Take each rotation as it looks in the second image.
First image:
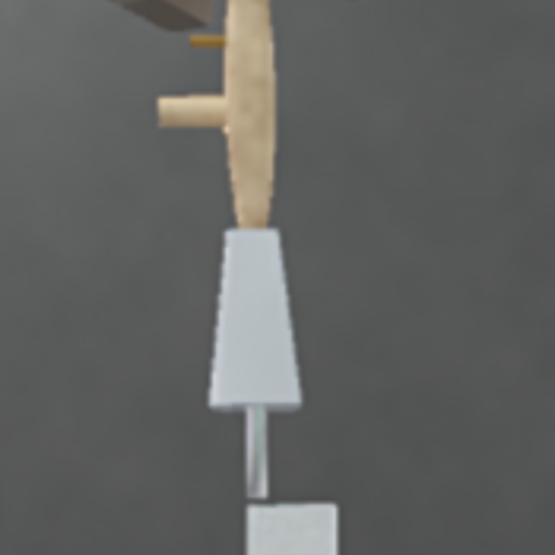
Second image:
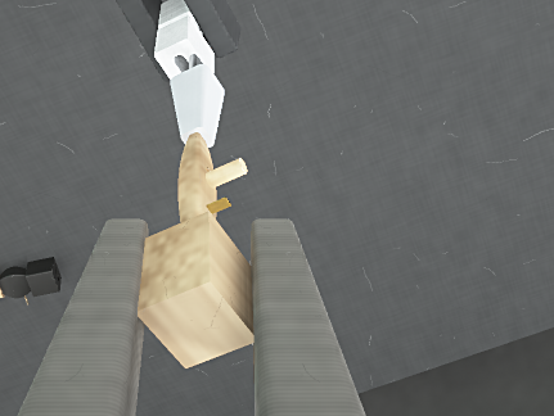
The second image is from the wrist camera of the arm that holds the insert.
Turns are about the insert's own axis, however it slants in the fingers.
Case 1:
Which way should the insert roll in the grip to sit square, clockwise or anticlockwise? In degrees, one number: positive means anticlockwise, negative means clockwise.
-29
